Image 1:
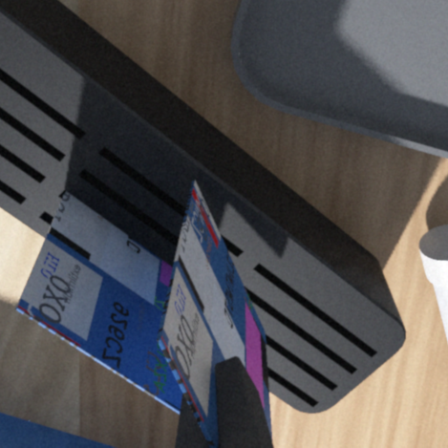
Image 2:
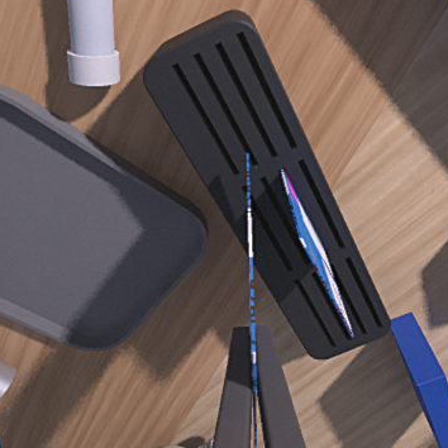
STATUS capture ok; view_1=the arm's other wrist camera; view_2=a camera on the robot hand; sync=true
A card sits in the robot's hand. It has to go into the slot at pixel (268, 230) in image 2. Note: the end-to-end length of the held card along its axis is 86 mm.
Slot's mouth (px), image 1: (173, 204)
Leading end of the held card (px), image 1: (229, 257)
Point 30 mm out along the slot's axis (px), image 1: (167, 262)
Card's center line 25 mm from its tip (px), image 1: (228, 297)
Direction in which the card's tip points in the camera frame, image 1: [-0.02, -0.17, 0.99]
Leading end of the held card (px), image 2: (248, 202)
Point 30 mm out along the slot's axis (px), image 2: (275, 272)
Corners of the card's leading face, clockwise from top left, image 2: (246, 156), (248, 156), (250, 242), (248, 242)
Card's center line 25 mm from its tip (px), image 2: (249, 244)
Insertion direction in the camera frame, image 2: [-0.10, -0.40, 0.91]
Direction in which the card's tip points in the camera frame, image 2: [-0.06, -0.56, 0.83]
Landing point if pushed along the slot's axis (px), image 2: (247, 194)
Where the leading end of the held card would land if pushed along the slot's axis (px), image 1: (229, 245)

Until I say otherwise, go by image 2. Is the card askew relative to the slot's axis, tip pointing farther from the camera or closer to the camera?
Closer

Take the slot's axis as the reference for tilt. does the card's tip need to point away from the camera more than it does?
yes

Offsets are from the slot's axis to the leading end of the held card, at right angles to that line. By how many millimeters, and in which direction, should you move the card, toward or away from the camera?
21.6 mm away from the camera

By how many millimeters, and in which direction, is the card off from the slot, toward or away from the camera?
21.6 mm toward the camera

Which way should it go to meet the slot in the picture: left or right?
Right

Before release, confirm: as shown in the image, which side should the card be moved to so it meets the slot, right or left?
Right

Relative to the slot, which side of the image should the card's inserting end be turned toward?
Left

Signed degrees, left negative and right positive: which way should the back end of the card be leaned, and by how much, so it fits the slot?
+3°

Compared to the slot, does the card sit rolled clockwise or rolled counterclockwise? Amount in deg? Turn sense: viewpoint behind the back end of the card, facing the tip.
24° clockwise

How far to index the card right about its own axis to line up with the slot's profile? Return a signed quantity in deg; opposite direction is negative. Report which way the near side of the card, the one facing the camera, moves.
-24

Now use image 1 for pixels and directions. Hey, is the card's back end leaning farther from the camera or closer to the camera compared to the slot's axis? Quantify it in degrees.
10° closer

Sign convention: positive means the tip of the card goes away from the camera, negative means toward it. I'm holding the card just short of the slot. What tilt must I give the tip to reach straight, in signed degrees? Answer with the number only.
-10
